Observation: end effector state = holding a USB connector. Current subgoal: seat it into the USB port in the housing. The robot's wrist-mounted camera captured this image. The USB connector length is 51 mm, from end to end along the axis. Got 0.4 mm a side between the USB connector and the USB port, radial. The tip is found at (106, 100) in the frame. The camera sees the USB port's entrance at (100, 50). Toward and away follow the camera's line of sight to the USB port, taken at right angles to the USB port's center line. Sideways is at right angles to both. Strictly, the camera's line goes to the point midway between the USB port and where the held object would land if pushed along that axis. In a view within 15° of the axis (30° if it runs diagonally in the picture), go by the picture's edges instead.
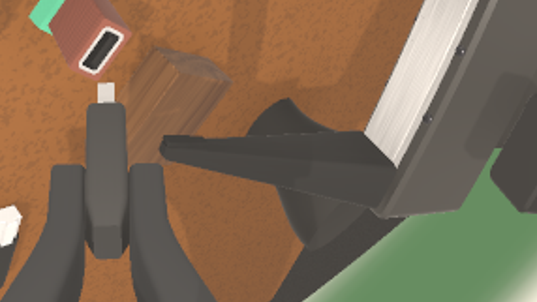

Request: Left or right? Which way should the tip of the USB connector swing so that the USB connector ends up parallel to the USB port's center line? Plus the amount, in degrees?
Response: 16° left
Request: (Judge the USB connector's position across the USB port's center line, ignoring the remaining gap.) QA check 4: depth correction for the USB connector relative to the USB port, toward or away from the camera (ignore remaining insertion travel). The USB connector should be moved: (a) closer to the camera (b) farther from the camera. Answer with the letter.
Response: a
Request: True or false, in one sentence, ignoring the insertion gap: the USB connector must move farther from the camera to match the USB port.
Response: False, it must not move farther from the camera.
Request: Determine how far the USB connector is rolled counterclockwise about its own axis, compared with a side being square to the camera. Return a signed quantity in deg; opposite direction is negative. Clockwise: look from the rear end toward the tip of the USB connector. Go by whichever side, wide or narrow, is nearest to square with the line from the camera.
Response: +1
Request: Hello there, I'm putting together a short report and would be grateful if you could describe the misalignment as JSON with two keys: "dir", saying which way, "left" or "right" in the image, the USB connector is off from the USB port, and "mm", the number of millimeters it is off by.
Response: {"dir": "left", "mm": 5.5}
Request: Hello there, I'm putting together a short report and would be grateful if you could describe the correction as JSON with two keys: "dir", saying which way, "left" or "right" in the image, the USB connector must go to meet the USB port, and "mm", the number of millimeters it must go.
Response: {"dir": "right", "mm": 5.5}
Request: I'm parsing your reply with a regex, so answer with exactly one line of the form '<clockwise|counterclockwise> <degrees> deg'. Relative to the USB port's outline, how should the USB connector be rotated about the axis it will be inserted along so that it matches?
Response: clockwise 38 deg
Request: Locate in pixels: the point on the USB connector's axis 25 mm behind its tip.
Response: (107, 161)
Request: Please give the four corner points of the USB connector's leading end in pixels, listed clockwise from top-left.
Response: (97, 82), (114, 82), (115, 118), (99, 118)
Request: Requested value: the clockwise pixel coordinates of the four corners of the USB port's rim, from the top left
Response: (106, 29), (120, 36), (95, 71), (81, 64)
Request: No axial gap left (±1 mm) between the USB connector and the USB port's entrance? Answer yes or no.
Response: No
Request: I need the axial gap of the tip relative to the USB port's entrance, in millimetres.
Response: 17.3
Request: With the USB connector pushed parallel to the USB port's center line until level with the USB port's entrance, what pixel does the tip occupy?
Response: (88, 67)
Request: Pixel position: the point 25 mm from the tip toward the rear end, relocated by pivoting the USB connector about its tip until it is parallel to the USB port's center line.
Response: (138, 158)
